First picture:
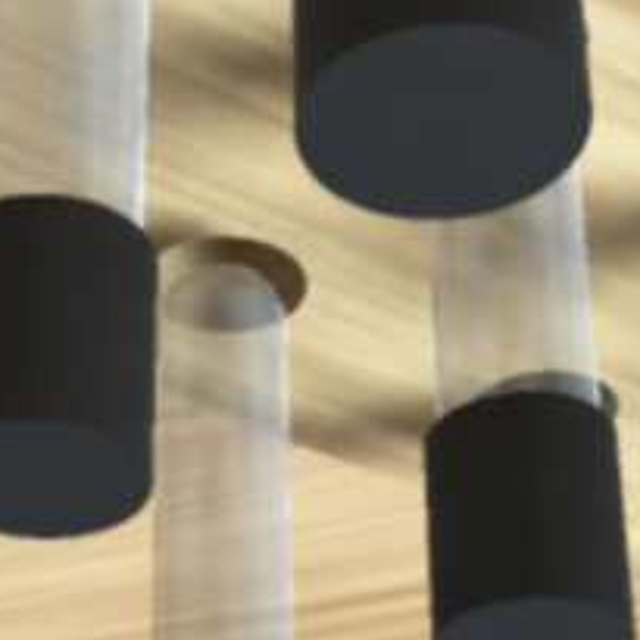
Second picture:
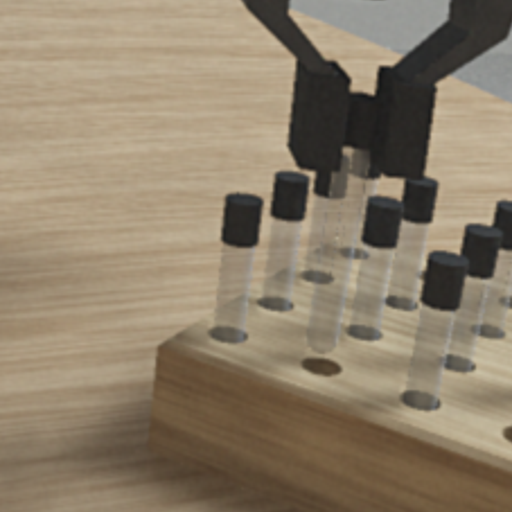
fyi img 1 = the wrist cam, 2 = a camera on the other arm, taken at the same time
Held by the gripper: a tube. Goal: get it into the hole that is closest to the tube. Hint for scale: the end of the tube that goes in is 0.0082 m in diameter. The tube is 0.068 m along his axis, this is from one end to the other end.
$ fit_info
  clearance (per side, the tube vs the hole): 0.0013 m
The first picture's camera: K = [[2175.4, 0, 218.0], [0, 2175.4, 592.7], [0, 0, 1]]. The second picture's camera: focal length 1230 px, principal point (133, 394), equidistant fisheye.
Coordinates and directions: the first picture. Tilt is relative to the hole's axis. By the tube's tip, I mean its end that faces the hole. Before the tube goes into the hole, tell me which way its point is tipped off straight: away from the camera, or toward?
Toward
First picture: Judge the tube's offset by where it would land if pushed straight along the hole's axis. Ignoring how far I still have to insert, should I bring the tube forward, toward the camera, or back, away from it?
I should bring it back.
